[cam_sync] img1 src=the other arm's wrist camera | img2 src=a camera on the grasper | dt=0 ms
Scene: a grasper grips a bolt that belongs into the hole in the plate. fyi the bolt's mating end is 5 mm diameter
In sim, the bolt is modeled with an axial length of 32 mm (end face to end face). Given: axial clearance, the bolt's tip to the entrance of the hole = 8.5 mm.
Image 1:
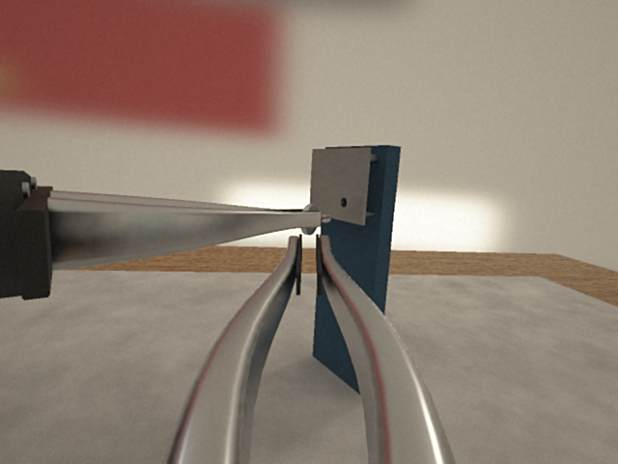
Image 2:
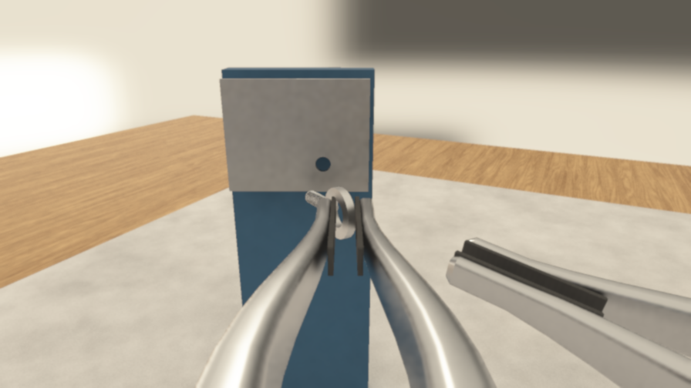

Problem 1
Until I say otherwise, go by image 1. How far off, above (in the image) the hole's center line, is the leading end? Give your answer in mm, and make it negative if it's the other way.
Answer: -9.6
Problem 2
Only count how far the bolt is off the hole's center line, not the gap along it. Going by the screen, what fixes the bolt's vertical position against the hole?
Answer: Bring it higher
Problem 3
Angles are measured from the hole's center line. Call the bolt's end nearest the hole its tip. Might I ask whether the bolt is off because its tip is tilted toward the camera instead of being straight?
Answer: No
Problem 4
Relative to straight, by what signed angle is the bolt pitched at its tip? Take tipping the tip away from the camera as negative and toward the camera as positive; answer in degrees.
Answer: -29°
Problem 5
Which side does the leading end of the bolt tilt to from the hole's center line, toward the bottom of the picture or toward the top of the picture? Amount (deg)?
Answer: 0°
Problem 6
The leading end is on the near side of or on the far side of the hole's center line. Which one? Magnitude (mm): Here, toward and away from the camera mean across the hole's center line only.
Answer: 5.7 mm to the far side
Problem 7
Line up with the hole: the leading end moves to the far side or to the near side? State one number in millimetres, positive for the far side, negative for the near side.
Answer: -5.7
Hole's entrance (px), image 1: x=343, y=202
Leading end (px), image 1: x=327, y=218
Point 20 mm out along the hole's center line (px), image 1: x=316, y=202
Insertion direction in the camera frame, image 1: [0.83, -0.05, 0.55]
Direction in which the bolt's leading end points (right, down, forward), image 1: [0.45, -0.06, 0.89]
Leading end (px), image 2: x=311, y=196
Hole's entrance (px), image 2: x=323, y=164
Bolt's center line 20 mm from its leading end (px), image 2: x=335, y=210
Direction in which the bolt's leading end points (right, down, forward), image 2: [-0.48, -0.23, 0.85]
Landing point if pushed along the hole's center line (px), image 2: x=312, y=189
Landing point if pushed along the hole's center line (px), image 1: x=338, y=218
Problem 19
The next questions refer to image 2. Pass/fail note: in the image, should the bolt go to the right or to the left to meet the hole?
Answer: To the right
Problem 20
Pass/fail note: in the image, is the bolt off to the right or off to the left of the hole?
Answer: Off to the left
